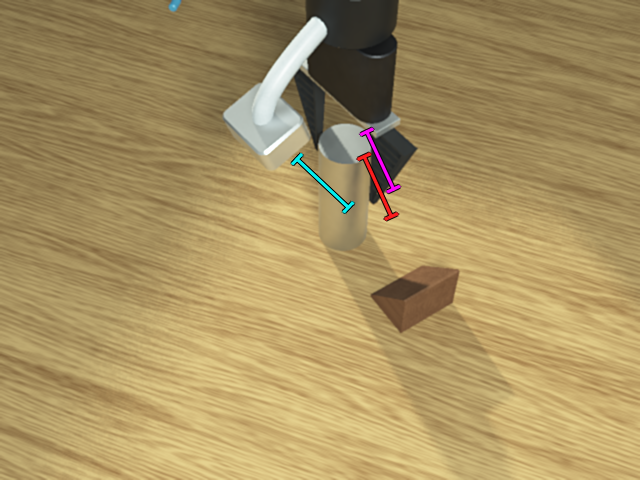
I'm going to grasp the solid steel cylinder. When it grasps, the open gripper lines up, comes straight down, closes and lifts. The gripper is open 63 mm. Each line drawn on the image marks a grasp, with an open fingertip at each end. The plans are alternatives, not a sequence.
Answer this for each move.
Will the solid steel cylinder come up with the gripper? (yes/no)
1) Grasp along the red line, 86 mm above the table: no
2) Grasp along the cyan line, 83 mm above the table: no
